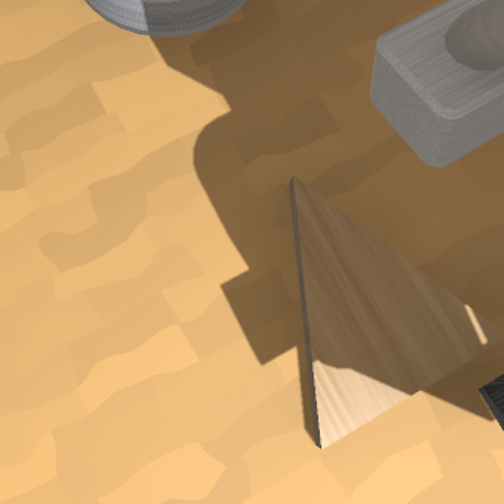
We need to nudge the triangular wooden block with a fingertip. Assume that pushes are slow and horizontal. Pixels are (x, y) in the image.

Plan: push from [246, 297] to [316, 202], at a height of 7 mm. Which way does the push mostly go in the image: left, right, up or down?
up

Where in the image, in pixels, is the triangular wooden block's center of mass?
[368, 314]

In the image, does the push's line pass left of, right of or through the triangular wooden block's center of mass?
Left of it

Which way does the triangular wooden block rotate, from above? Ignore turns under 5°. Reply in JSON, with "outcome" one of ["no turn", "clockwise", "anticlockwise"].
{"outcome": "clockwise"}
